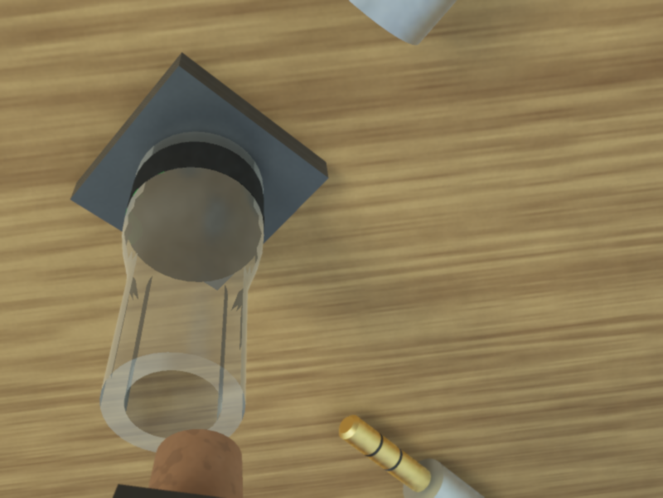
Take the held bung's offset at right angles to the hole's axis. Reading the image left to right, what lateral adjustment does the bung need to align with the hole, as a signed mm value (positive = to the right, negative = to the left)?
-3.8 mm
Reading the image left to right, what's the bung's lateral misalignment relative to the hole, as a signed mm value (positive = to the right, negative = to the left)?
+3.8 mm
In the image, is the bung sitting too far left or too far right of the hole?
Right
